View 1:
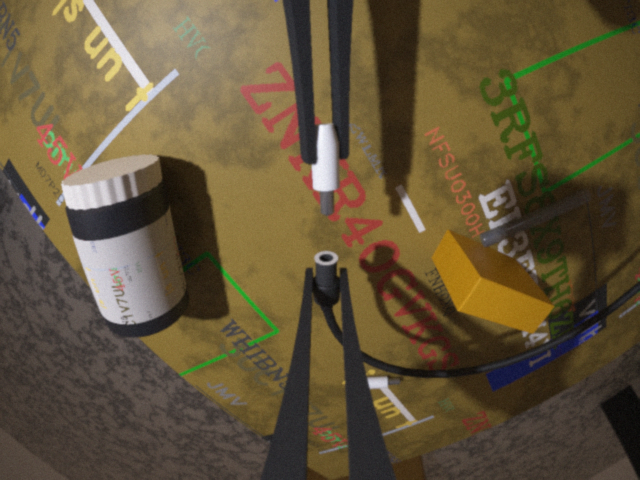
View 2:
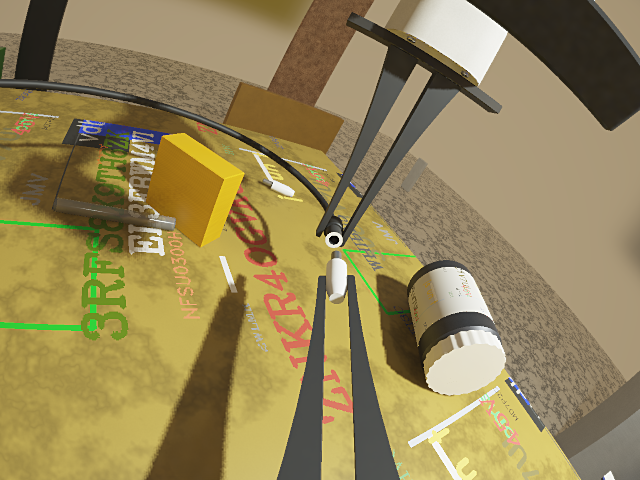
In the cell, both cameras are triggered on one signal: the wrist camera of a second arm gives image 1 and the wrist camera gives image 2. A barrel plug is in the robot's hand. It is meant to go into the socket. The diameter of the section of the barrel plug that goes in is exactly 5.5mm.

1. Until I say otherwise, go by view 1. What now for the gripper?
Tilt the barrel plug's rear end 2° right and 7° to the near side, pivoting on its tip. Move the barrel plug 0.0007 m left and 0.0026 m to the far side. Then slide it straight in.
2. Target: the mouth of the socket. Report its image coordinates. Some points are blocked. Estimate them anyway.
(326, 257)
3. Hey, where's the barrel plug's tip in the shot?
(327, 213)
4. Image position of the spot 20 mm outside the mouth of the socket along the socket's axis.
(325, 217)
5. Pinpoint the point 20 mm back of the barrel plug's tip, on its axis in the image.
(325, 163)
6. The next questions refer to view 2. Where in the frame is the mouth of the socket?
(334, 240)
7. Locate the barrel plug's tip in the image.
(336, 254)
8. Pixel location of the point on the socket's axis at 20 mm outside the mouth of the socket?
(334, 256)
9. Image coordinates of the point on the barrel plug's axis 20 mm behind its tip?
(336, 277)
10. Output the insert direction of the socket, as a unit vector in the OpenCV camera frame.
[-0.01, -0.47, 0.88]
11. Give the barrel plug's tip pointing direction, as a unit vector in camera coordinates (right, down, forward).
[0.01, -0.57, 0.82]
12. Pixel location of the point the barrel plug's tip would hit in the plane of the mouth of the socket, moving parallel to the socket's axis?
(335, 235)
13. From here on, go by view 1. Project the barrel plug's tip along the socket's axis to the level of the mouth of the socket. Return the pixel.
(327, 261)
